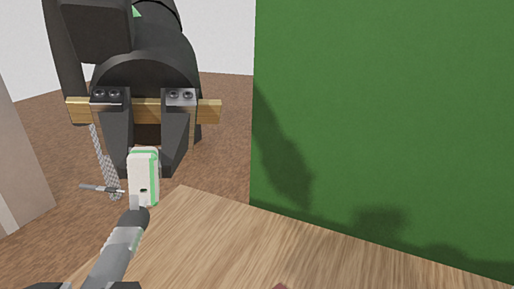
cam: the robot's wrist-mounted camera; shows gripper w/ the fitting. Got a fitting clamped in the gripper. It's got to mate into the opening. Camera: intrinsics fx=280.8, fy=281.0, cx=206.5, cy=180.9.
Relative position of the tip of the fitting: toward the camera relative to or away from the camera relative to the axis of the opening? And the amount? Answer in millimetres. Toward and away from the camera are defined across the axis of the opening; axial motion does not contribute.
Away, 0.4 mm
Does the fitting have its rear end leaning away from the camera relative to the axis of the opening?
No
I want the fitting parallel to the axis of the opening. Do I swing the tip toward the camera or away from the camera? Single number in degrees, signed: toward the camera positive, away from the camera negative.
2
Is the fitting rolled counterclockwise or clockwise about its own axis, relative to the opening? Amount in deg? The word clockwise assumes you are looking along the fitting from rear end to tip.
Can't tell exactly from this view: probably between 23° clockwise and 10° counterclockwise. A closer look or another angle would help.
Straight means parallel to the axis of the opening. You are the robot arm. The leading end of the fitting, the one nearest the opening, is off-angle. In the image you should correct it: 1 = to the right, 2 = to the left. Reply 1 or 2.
2
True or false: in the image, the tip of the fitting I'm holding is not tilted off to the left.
True
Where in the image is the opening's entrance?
(143, 190)
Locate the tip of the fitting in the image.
(144, 200)
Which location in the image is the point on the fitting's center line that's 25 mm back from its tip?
(132, 223)
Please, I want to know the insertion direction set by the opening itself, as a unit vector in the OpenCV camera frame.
[-0.14, -0.32, 0.94]
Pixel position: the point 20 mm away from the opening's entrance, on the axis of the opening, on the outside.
(140, 207)
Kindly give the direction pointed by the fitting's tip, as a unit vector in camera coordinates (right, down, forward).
[-0.04, -0.27, 0.96]
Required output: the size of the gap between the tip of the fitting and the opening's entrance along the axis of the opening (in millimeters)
10.9 mm
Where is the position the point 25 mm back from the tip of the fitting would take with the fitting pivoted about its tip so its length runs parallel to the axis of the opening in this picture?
(139, 227)
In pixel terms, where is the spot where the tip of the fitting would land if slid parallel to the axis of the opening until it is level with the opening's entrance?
(146, 192)
